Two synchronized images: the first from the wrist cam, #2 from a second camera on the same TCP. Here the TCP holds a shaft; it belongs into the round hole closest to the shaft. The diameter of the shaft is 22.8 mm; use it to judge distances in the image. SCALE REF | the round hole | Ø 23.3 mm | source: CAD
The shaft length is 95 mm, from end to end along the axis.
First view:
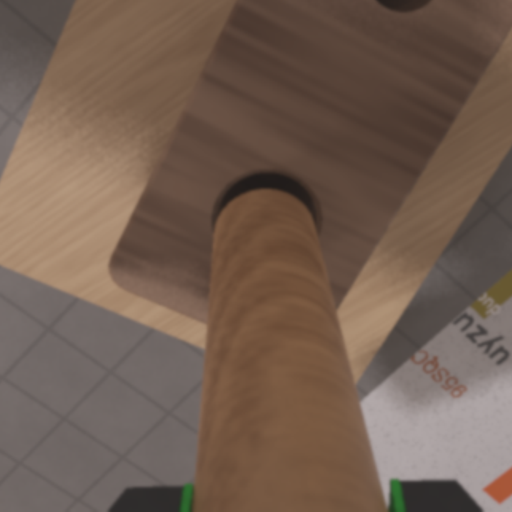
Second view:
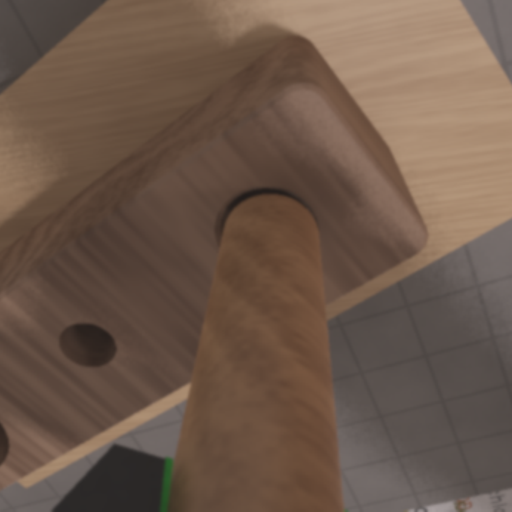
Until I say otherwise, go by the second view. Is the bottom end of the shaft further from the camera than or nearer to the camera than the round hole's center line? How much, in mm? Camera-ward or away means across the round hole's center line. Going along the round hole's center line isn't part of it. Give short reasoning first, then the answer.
The second view: tip at (270, 236), round hole at (266, 231)
The first view: tip at (265, 235), round hole at (267, 221)
Let g be the gap along the axis, d the offset away from the second view's camera, and s the offset to the right in the second view
s ≈ 1.1 mm
In the second view it looks 1.2 mm out along the axis: 0.54 g + 0.84 d - 0.01 s = 1.2
In the first view it looks 3.2 mm out along the axis: 0.43 g - 0.82 d + 0.37 s = 3.2
Solving: g = 4.2 mm, d = -1.2 mm
Answer: 1.2 mm nearer

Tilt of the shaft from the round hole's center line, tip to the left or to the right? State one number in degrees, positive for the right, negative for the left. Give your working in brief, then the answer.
Tip at (270, 236)
50 mm back along its center line: (261, 400)
If it were straight, that would be at (269, 410)
The difference has a component of 8.6 px to the left
At about 6.33 px/mm, that's 8.6 / 6.33 = 1.4 mm
Its rear end leans asin(1.4 / 50) = 2° that way, so its tip points to the right
Answer: +2

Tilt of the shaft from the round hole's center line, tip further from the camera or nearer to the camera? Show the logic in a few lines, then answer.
If it were straight, the shaft would be seen about 33° from end-on
It's seen about 31° from end-on
Its rear end leans 33 - 31 = 2° nearer to the camera, so its tip points further from the camera
Answer: Further

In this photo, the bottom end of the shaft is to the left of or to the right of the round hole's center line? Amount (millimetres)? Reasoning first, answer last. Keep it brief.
Tip at (270, 236), round hole at (266, 231)
Gap along the axis ≈ 4.2 mm
Pushed straight in, it lands at (271, 227)
Its miss has a component of 4.6 px to the right
Scale that way ≈ 4.05 px/mm
Offset = 4.6 / 4.05 = 1.1 mm
Answer: 1.1 mm right
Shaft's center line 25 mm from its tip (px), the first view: (270, 299)
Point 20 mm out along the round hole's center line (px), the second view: (265, 282)
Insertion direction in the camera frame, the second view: [0.04, -0.42, 0.91]
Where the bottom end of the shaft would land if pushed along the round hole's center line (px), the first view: (265, 227)
